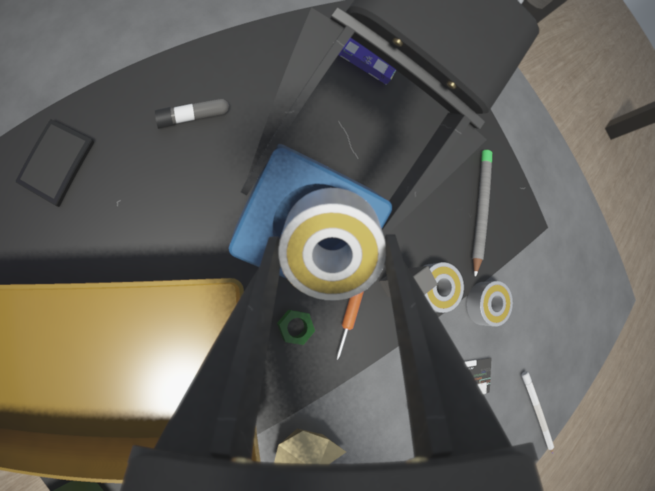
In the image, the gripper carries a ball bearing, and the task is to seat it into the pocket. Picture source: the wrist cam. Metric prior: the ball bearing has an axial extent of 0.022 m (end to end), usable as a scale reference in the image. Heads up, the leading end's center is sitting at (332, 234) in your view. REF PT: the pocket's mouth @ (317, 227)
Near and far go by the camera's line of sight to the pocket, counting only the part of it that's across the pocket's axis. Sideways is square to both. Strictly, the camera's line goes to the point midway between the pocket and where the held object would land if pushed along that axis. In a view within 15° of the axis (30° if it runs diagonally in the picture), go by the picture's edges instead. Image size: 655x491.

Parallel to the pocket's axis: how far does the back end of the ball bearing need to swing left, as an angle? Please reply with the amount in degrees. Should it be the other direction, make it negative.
-11
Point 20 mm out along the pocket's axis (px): (322, 240)
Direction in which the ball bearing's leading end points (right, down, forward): [0.01, -0.43, 0.90]
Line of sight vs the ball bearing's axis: 24 deg
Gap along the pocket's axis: 16 mm
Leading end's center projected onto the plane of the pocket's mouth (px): (327, 224)
